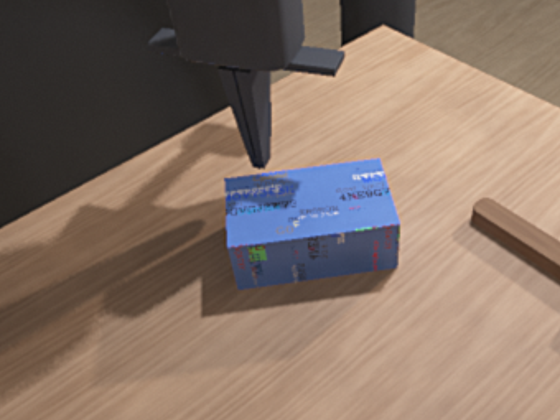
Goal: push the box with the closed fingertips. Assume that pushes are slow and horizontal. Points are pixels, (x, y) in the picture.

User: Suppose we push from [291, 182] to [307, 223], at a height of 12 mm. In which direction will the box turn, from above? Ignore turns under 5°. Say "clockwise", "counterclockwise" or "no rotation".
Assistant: no rotation
